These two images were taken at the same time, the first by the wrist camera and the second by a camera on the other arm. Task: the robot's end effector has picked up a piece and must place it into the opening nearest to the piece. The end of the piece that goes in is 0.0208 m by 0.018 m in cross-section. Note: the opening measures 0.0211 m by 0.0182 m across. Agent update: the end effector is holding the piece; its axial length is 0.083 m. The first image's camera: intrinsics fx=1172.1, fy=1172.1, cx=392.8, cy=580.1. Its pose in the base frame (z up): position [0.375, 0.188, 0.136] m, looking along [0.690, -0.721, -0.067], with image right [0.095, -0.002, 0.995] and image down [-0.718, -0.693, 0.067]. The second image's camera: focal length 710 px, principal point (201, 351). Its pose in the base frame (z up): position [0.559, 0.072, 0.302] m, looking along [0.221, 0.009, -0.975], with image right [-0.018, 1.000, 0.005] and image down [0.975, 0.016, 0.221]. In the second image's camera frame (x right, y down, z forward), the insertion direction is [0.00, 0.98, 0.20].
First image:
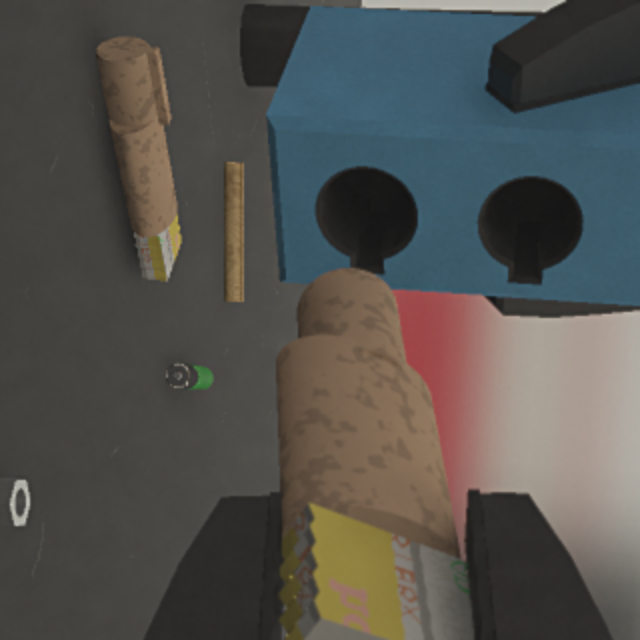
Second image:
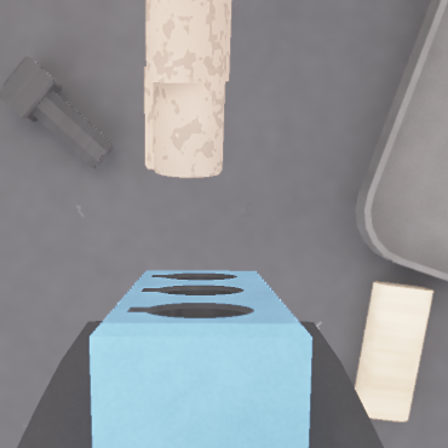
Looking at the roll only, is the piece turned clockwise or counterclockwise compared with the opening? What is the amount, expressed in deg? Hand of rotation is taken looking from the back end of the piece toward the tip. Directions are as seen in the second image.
31 deg clockwise
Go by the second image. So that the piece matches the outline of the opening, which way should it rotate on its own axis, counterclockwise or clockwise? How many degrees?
31 deg counterclockwise
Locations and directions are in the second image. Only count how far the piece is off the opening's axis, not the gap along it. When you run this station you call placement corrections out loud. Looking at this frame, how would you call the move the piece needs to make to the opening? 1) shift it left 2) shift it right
2
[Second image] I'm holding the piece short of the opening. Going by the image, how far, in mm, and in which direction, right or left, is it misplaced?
3.2 mm, left
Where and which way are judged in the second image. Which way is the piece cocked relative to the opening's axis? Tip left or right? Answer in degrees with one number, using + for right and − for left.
-1
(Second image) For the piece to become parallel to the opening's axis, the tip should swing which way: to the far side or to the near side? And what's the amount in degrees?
12 deg to the near side
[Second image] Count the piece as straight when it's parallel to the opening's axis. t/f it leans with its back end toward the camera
true
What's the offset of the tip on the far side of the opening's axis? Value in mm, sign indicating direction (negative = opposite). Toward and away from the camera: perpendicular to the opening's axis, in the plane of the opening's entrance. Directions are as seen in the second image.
0.0
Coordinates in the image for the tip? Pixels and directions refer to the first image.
(347, 310)
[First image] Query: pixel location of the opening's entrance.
(366, 215)
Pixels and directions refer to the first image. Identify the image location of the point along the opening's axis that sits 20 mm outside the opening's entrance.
(352, 272)
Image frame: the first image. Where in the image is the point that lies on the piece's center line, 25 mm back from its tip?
(356, 394)
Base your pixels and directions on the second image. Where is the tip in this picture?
(187, 171)
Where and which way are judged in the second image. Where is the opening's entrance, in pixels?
(199, 276)
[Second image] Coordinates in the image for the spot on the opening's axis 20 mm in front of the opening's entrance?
(199, 200)
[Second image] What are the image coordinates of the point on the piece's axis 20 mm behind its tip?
(188, 90)
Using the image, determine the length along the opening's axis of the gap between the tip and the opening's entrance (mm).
27.4
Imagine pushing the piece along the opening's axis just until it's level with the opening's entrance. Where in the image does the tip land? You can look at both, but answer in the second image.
(187, 276)
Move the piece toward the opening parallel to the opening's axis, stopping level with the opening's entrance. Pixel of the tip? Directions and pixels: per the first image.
(366, 230)
